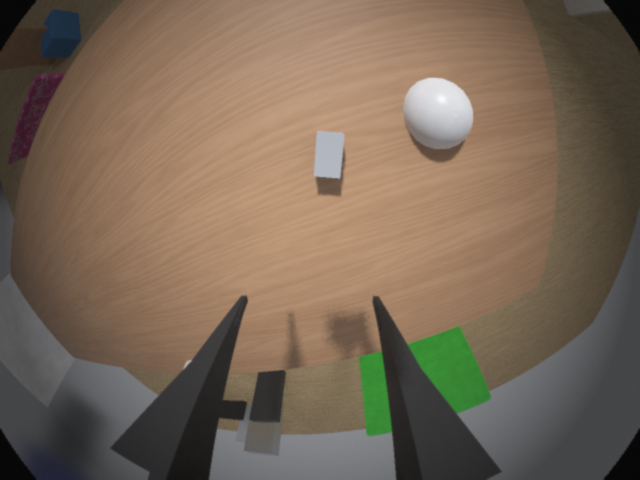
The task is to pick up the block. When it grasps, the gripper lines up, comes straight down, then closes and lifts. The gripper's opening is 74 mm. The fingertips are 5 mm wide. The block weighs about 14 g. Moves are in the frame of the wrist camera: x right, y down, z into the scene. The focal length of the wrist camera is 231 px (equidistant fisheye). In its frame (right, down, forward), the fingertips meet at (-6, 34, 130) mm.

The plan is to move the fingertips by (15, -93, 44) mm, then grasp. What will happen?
It's held firmly, and lifts cleanly.

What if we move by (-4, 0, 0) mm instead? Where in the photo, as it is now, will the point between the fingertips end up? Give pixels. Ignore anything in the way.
(301, 299)

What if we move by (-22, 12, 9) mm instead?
(274, 312)

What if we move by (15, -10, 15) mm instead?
(332, 278)

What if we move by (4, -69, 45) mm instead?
(316, 194)

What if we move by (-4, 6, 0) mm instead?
(302, 308)

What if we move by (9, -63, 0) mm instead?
(324, 190)

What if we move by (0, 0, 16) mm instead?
(310, 293)

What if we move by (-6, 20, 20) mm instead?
(301, 320)
